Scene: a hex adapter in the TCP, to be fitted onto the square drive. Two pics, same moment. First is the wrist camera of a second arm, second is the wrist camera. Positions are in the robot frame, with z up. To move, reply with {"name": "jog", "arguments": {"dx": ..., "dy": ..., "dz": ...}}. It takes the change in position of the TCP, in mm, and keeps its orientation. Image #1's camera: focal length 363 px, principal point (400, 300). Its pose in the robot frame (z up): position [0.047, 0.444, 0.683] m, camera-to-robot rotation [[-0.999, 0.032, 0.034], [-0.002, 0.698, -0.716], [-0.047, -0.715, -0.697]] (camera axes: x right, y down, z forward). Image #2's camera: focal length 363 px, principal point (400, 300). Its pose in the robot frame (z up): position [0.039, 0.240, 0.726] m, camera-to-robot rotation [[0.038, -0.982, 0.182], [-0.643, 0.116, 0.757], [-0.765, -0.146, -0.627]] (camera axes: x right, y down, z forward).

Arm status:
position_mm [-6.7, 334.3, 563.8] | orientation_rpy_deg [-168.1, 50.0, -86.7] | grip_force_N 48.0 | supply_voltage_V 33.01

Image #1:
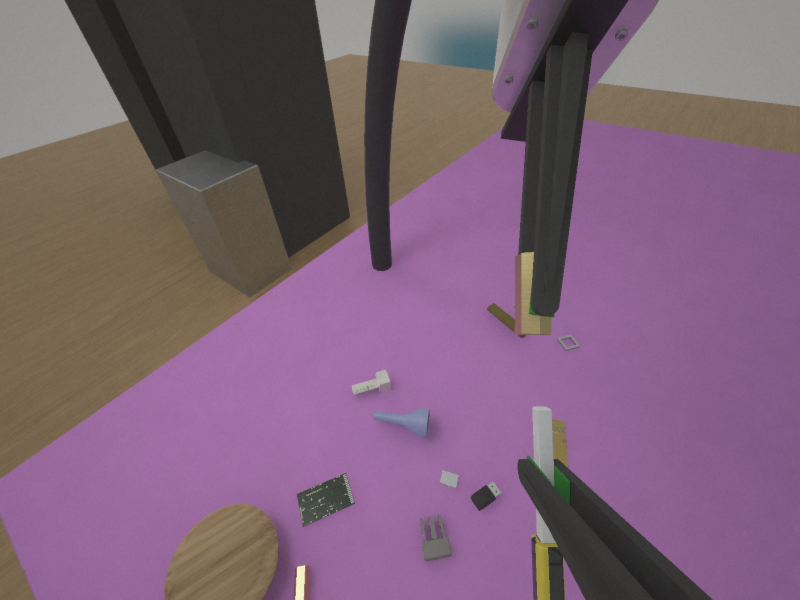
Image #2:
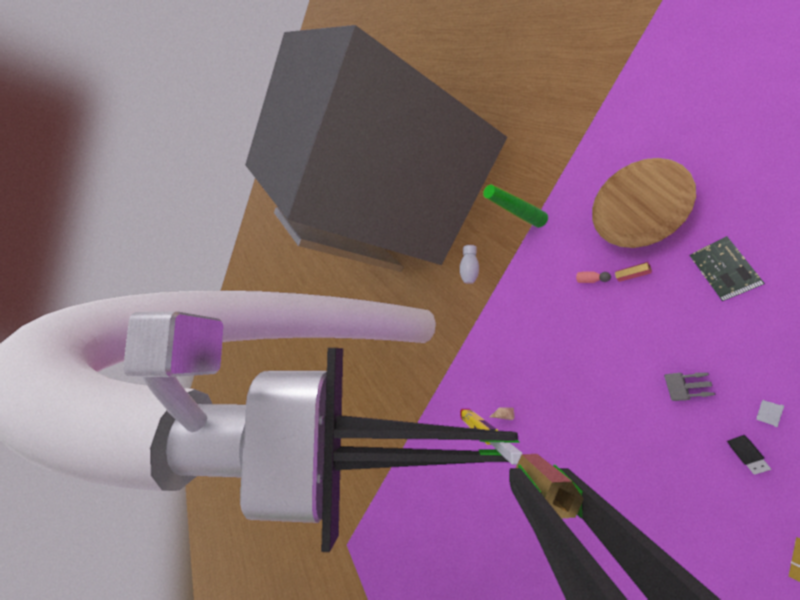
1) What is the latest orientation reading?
[-168.1, 50.0, -86.7]
